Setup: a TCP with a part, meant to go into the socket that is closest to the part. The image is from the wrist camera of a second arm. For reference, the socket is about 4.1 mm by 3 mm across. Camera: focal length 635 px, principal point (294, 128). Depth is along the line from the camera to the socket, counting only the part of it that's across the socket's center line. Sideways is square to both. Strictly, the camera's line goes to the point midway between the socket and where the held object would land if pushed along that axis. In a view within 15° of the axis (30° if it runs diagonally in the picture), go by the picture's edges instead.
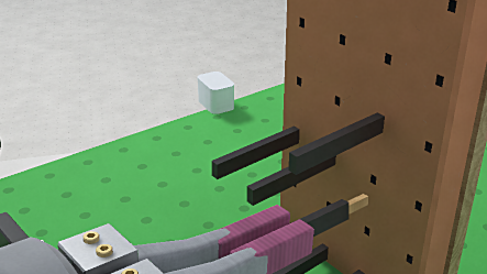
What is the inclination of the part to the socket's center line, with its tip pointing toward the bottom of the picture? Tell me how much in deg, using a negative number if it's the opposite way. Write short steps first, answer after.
Tip at (365, 199)
20 mm back along its center line: (330, 216)
If it were straight, that would be at (330, 219)
The difference has a component of 2.4 px toward the top of the picture
At about 2.65 px/mm, that's 2.4 / 2.65 = 0.9 mm
Its rear end leans asin(0.9 / 20) = 3° that way, so its tip points toward the bottom of the picture
Final answer: +3
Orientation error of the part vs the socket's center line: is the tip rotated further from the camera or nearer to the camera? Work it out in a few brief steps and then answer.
If it were straight, the part would be seen about 50° from end-on
It's seen about 48° from end-on
Its rear end leans 50 - 48 = 2° nearer to the camera, so its tip points further from the camera
Final answer: Further
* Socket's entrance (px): (373, 179)
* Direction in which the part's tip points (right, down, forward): [0.74, -0.26, 0.63]
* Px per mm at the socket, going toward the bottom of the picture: 2.5
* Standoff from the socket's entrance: 8.2 mm
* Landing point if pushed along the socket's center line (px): (379, 191)
